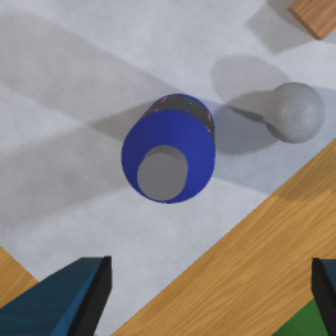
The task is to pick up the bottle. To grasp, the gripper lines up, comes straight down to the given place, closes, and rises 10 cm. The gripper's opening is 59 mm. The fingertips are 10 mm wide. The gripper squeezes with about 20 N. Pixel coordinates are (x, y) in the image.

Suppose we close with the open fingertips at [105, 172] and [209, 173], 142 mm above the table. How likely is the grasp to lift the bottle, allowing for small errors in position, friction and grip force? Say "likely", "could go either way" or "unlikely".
could go either way
